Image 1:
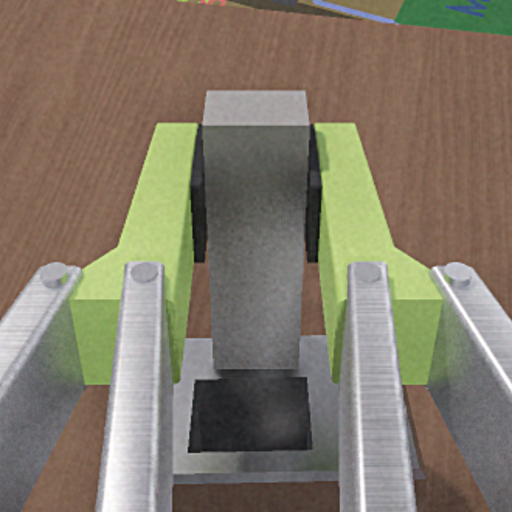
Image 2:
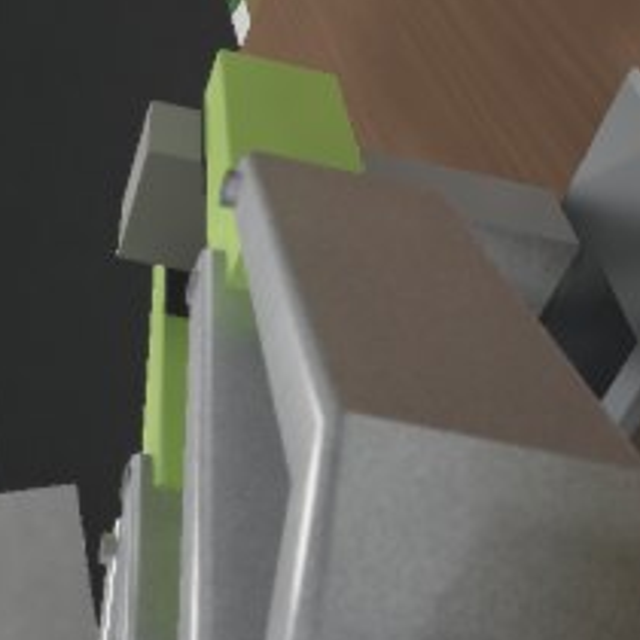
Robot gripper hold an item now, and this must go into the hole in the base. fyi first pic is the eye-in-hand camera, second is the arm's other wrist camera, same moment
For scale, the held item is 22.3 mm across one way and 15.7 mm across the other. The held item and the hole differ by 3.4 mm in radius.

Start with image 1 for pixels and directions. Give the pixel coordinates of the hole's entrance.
[250, 412]
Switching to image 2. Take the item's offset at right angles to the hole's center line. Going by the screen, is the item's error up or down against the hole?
The error is up on the screen.
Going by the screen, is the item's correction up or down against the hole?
The correction is down on the screen.
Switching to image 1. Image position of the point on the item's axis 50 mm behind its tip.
[255, 195]
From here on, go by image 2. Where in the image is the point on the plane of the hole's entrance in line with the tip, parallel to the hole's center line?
[543, 266]
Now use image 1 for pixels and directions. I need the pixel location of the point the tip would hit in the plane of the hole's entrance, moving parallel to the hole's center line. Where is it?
[256, 349]
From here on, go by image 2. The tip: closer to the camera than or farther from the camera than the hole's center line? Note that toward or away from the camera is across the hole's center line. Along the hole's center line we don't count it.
Farther
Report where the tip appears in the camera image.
[538, 265]
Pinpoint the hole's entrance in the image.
[573, 359]
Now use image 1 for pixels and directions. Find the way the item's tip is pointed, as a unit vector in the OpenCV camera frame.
[0.00, 0.84, 0.54]
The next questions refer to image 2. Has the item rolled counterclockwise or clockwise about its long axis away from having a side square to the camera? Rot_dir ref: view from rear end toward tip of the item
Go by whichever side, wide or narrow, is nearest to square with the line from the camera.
Clockwise
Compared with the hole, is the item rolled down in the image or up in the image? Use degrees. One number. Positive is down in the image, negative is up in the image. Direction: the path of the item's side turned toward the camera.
0.0
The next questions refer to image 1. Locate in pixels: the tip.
[255, 346]
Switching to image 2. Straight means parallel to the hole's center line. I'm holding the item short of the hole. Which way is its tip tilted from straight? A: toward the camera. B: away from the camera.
B
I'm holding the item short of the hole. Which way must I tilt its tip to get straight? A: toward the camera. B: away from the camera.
A
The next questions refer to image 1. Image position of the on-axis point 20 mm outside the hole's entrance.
[247, 352]
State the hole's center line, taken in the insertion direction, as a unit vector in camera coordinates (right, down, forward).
[0.03, 0.87, 0.50]
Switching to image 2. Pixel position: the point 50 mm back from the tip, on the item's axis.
[266, 206]
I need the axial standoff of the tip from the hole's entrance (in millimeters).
1 mm
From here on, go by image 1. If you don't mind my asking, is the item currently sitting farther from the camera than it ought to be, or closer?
farther
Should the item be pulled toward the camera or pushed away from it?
pulled
